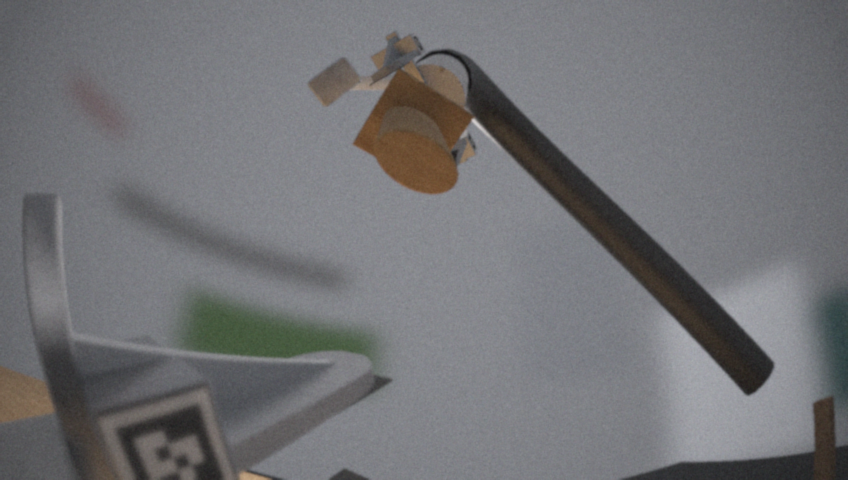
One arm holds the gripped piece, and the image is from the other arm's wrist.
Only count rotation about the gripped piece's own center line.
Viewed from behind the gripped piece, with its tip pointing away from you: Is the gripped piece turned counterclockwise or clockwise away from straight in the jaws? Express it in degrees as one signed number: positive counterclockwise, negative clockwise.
-28.4

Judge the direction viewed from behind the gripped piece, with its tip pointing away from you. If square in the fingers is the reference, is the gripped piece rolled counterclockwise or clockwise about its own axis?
clockwise

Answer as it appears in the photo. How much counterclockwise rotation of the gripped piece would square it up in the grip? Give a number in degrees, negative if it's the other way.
-28.4

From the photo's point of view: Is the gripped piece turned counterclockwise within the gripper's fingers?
yes
